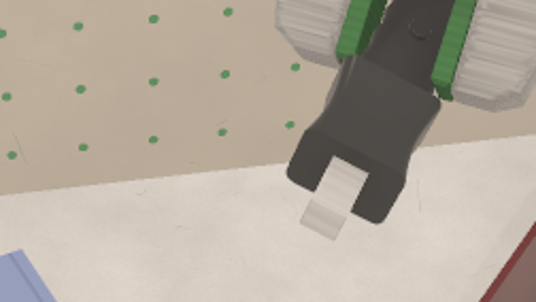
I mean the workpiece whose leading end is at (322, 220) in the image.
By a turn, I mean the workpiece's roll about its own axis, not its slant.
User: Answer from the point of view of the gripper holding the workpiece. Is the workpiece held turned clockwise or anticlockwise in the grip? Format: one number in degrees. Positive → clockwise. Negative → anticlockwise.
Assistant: -16
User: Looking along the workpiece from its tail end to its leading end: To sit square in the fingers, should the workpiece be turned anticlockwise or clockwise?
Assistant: clockwise
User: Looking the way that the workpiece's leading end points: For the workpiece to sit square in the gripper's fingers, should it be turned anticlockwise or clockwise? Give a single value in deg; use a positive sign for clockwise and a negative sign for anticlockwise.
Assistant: 16
